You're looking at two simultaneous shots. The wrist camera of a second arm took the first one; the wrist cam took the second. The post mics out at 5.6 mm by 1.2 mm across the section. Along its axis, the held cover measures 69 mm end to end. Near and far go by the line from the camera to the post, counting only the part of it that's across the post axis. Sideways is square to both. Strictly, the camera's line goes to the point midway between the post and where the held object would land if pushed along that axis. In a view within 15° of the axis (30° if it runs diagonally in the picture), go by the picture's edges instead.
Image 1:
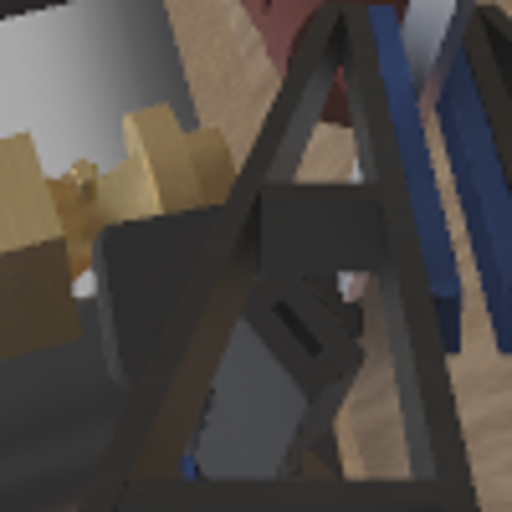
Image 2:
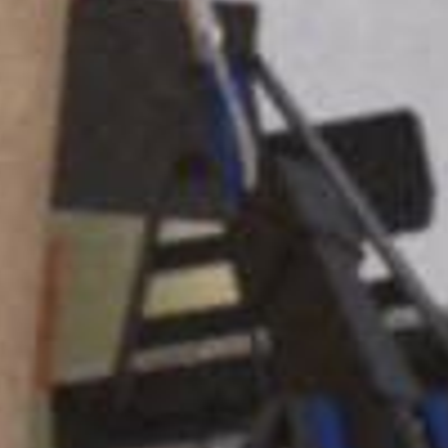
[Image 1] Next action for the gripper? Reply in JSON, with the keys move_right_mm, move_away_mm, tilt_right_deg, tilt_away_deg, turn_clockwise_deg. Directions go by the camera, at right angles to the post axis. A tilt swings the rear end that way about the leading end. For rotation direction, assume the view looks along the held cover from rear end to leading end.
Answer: {"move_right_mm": 2.0, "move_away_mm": -3.9, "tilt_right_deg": 1, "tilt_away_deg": -1, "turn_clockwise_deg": -33}
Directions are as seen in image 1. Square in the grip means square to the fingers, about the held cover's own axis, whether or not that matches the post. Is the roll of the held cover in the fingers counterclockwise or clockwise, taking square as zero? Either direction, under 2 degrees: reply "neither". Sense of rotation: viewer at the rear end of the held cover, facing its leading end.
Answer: Clockwise
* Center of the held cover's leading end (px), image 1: (297, 327)
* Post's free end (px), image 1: (345, 265)
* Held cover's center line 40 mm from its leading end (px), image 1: (249, 450)
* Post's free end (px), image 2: (250, 167)
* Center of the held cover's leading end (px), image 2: (274, 209)
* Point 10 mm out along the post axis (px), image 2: (259, 194)
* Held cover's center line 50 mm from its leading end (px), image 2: (360, 424)
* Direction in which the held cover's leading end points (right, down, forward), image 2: [-0.06, -0.28, 0.96]
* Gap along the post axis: 0.0263 m
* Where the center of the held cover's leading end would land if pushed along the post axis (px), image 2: (248, 134)
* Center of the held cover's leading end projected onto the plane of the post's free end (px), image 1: (336, 212)
